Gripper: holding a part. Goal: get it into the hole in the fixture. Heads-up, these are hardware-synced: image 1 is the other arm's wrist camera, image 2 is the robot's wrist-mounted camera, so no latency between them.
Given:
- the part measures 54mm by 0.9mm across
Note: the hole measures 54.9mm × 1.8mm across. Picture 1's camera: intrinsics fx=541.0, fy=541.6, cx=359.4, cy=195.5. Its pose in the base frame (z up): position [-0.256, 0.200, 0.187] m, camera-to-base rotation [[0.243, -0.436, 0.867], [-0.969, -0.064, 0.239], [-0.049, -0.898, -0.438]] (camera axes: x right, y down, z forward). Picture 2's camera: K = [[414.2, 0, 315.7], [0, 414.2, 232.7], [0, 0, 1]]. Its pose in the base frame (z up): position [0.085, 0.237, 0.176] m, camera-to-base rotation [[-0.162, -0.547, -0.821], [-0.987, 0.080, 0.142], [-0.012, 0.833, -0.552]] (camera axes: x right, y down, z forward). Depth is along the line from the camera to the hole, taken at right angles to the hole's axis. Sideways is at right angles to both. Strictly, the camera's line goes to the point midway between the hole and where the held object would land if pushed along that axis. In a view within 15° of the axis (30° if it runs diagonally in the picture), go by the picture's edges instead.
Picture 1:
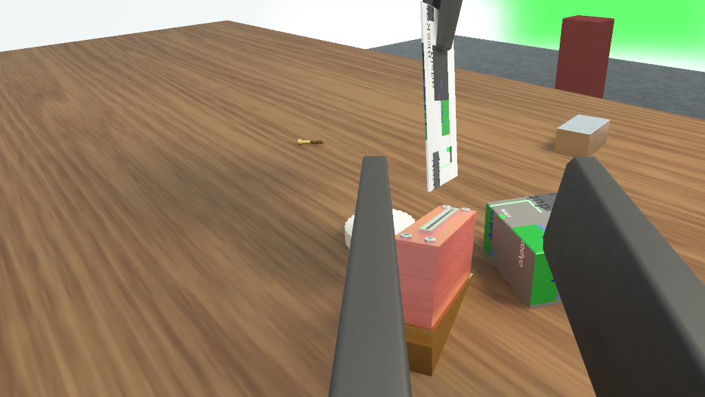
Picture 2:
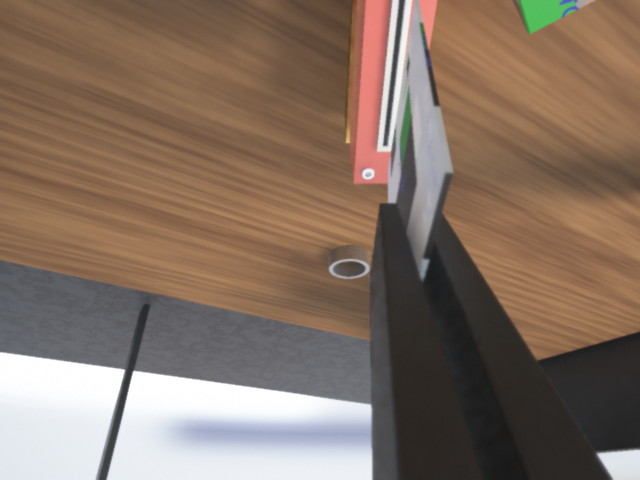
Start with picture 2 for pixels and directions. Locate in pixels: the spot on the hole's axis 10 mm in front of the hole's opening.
[397, 86]
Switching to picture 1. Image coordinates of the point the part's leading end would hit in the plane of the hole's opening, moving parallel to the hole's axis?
[440, 217]
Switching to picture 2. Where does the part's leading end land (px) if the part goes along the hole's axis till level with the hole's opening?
[393, 74]
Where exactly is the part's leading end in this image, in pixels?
[401, 94]
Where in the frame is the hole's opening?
[393, 75]
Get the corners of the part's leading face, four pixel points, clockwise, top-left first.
[413, 2], [417, 3], [391, 165], [388, 165]
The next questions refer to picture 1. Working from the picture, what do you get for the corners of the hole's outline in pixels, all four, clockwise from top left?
[424, 228], [451, 208], [454, 208], [428, 228]
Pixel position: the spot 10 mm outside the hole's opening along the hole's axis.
[442, 198]
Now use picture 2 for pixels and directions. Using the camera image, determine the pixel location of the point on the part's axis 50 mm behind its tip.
[404, 187]
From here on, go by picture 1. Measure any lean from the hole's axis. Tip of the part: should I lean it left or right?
Left.
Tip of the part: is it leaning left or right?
Right.
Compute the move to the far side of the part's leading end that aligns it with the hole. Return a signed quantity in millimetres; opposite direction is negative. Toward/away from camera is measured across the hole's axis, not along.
-0.3
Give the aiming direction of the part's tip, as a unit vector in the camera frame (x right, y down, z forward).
[0.06, 0.98, 0.16]
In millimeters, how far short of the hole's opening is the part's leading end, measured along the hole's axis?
18.1 mm
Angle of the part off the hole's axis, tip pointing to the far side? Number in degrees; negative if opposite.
-1
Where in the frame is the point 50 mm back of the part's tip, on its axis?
[440, 84]
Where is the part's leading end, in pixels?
[443, 183]
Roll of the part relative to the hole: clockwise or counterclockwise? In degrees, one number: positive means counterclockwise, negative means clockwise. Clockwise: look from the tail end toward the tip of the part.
-1
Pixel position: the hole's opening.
[440, 217]
